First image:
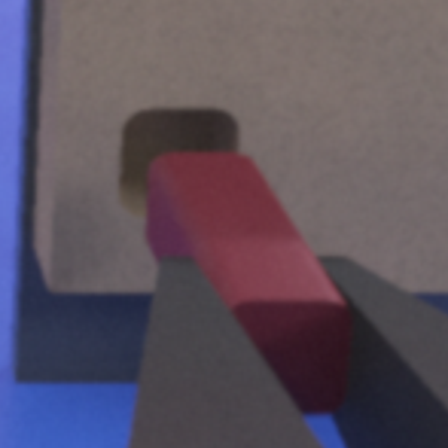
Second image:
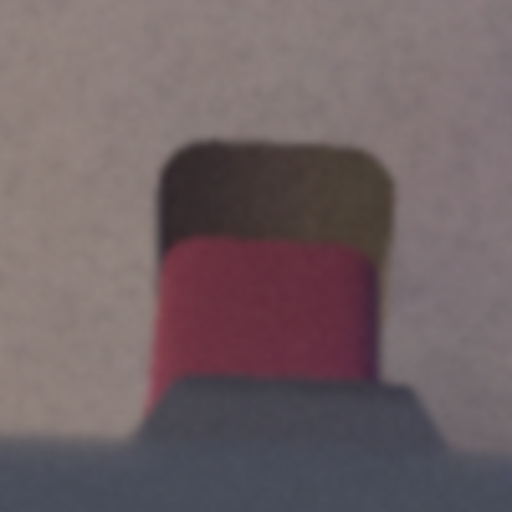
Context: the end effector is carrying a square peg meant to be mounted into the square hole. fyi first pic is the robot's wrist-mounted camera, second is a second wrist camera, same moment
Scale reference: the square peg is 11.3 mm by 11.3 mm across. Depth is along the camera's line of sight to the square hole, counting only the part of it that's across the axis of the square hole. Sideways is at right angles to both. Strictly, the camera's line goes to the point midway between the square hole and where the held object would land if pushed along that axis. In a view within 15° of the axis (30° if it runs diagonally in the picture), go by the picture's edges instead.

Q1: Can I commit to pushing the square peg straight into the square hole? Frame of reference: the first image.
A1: Yes. It's lined up and straight, so guide it straight in.
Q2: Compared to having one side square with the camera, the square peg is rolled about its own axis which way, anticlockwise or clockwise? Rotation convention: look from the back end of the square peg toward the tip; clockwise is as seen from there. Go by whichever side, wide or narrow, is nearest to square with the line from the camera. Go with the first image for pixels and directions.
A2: Clockwise
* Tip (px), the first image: (200, 203)
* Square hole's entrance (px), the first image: (178, 163)
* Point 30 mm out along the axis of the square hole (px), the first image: (247, 291)
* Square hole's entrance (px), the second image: (274, 250)
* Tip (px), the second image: (268, 339)
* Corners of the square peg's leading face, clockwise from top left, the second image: (160, 236), (382, 245), (372, 438), (158, 429)
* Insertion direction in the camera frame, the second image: [-0.01, -0.55, 0.84]
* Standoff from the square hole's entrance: 0.0104 m
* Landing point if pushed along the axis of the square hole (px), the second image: (273, 249)
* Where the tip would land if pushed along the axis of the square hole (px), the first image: (179, 163)
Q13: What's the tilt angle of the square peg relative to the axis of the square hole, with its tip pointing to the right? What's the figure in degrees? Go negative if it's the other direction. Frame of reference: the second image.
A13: 0
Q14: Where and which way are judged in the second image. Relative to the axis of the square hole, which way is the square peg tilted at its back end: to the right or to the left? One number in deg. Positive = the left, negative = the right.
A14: 0
